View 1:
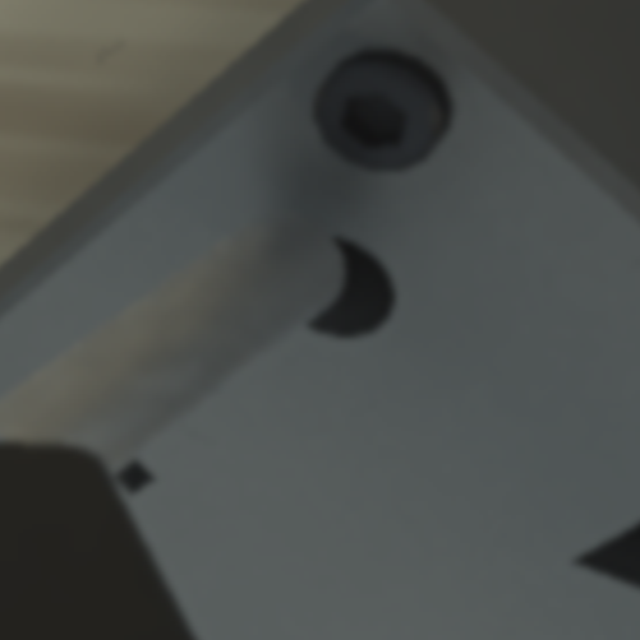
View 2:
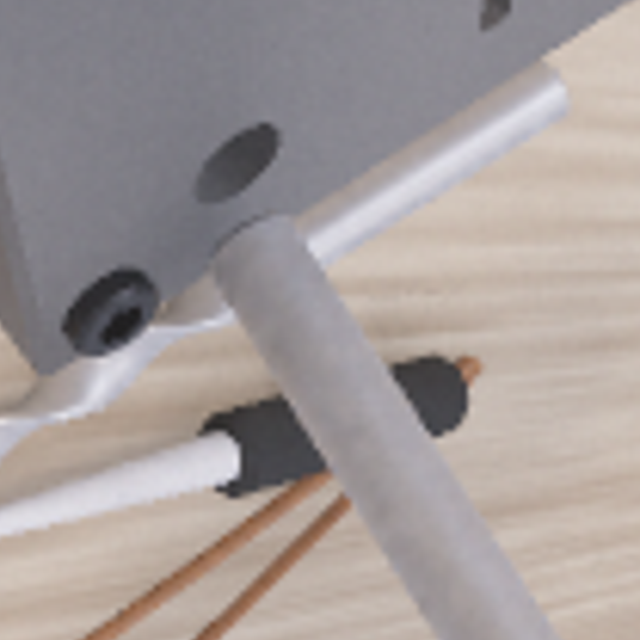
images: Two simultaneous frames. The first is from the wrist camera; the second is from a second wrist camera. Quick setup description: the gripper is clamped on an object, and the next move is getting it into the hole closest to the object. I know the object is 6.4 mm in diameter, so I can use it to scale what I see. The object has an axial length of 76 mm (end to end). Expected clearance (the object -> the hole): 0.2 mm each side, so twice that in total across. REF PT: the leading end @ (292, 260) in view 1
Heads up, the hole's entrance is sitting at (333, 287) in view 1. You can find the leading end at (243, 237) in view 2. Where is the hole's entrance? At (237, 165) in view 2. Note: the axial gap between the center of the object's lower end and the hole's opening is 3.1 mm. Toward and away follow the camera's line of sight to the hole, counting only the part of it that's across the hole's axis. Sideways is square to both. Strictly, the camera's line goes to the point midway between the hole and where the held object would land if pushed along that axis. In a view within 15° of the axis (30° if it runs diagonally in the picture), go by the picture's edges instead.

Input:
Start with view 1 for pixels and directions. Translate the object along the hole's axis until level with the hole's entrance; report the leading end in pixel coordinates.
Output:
(314, 233)

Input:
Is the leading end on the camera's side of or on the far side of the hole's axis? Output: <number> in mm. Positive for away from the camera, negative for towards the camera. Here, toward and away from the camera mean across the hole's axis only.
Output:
-2.4

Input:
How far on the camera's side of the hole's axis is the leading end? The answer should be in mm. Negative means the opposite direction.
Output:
2.4

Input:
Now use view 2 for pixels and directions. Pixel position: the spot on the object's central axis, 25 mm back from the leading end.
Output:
(445, 556)

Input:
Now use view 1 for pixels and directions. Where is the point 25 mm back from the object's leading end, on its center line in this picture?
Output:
(72, 425)

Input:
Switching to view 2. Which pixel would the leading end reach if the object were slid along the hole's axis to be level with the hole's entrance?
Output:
(216, 205)

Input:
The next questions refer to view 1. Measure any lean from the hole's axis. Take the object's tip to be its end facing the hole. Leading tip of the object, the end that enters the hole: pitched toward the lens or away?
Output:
Away

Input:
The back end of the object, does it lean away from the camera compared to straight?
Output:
No

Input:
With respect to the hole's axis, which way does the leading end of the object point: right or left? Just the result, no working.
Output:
right

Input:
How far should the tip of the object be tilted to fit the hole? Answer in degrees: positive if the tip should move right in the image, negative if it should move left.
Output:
-7.3°

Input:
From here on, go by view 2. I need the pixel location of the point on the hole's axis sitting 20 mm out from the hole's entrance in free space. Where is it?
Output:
(425, 385)

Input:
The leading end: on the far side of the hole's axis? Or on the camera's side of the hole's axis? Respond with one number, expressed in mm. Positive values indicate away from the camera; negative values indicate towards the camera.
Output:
2.3

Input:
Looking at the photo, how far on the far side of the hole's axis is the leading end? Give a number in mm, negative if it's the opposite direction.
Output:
2.3

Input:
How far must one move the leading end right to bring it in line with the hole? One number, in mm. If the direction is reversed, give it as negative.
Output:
2.7

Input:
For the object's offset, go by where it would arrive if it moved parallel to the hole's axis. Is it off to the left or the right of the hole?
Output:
left
